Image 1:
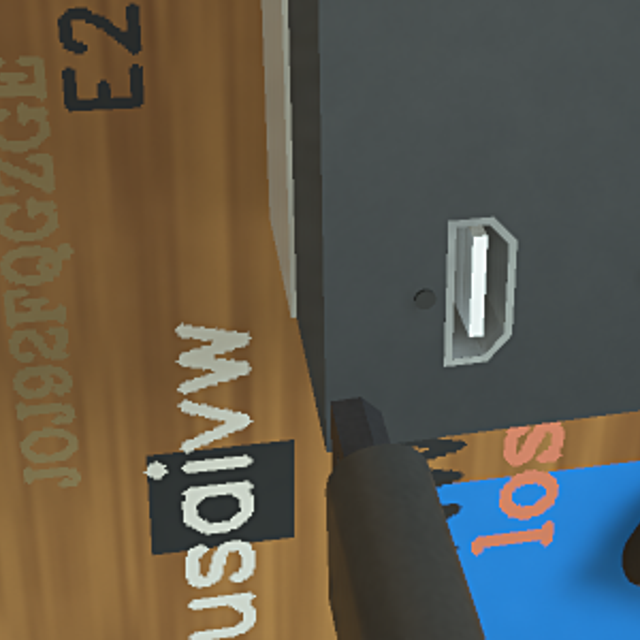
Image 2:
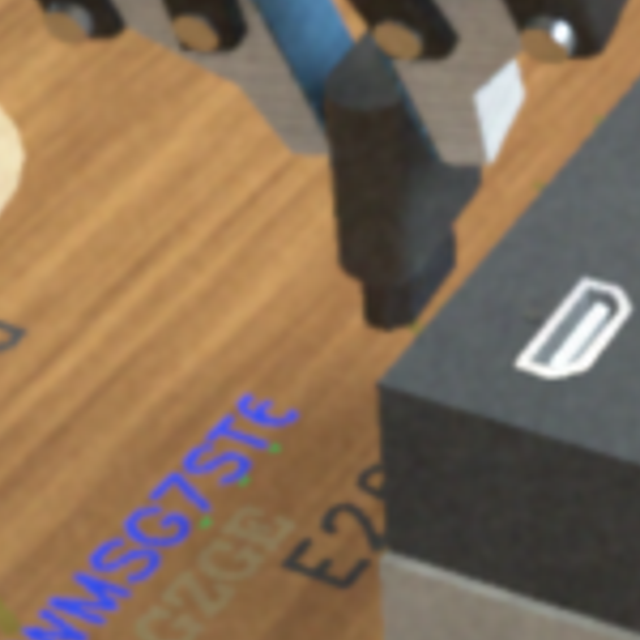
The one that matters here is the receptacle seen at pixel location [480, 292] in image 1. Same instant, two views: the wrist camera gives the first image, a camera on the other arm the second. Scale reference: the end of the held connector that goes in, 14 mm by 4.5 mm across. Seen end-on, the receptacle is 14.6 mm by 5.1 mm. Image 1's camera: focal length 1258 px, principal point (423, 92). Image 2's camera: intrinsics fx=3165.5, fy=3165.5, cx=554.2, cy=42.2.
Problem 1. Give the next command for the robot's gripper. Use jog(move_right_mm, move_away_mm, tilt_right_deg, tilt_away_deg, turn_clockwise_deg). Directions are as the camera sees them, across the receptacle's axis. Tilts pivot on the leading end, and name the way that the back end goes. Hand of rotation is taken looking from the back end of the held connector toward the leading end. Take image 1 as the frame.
jog(15.7, -6.3, 0, -4, 1)
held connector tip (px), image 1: (356, 454)
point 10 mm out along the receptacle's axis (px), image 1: (509, 355)
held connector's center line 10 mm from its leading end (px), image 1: (379, 541)
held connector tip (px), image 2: (416, 291)
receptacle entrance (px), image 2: (579, 329)
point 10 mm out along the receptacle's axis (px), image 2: (578, 252)
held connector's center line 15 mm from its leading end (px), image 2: (408, 176)
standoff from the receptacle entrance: 8 mm
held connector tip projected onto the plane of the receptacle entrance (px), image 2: (419, 352)
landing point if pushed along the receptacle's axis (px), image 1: (342, 399)
